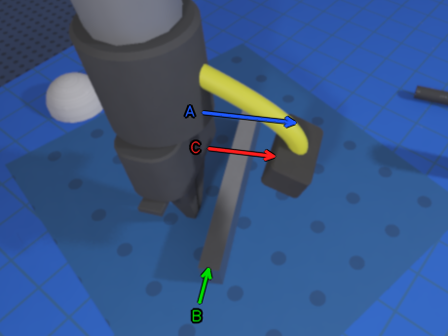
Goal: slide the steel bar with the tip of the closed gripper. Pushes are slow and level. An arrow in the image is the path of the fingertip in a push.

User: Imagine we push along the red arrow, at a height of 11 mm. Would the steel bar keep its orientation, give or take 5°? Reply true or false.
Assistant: false
